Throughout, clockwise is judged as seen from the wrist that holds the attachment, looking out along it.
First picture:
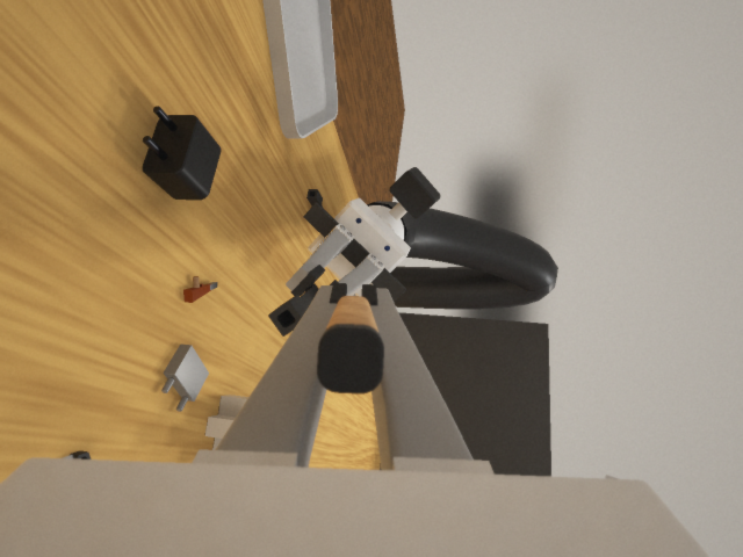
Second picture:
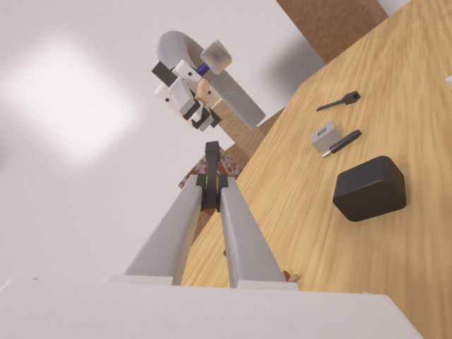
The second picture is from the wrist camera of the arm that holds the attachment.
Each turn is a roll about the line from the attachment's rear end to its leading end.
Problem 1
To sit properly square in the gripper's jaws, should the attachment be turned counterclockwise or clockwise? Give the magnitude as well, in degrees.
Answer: clockwise, 12°

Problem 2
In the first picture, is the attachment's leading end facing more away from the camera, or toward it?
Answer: toward
